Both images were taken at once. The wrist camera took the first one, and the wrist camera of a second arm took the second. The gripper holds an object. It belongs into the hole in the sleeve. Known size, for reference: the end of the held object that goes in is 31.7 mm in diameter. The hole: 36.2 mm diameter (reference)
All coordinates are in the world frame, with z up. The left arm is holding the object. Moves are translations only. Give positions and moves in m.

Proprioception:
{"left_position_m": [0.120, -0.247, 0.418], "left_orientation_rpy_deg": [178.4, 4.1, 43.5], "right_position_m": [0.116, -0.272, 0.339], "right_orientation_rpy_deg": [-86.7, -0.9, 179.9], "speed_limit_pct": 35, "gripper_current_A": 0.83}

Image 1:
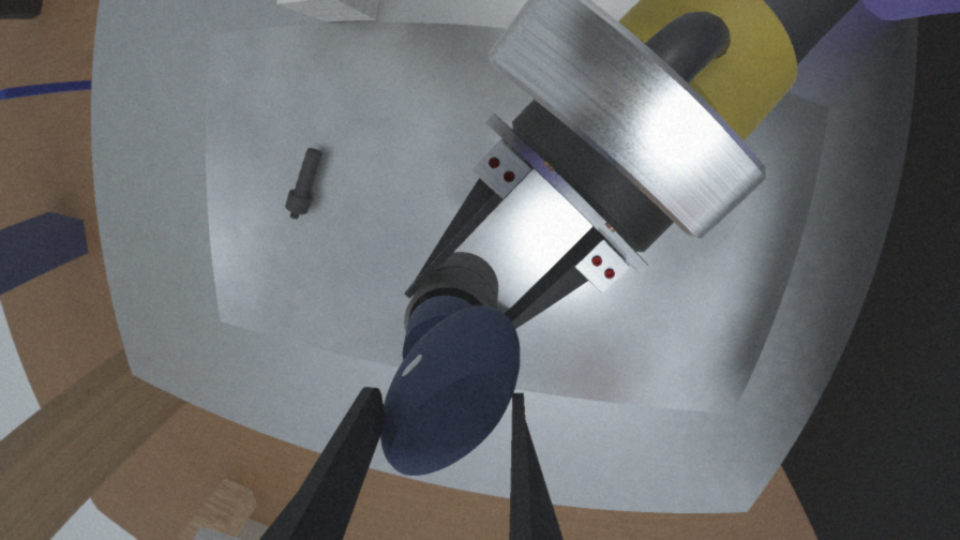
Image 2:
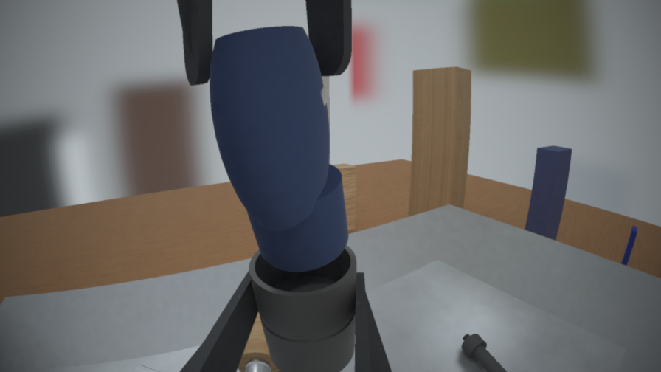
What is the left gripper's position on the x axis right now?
0.120
